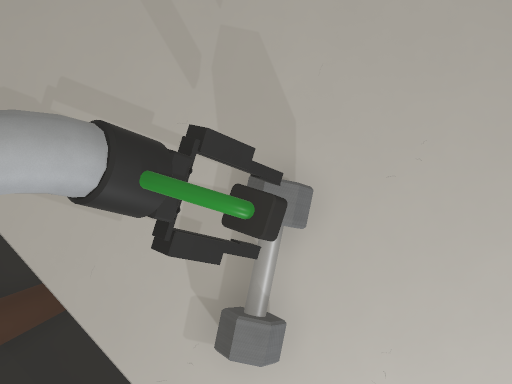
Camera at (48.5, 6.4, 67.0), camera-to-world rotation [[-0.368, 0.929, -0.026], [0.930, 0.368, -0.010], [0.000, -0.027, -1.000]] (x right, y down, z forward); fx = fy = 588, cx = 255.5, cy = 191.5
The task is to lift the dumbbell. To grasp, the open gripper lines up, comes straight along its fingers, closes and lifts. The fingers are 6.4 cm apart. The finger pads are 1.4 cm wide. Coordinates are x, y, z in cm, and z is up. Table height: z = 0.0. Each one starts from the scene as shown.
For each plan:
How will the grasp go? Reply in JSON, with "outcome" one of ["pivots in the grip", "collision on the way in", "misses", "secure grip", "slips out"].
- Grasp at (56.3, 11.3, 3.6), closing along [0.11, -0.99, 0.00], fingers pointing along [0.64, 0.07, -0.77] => {"outcome": "slips out"}
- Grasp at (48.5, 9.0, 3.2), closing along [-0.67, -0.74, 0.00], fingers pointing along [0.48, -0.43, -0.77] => {"outcome": "collision on the way in"}
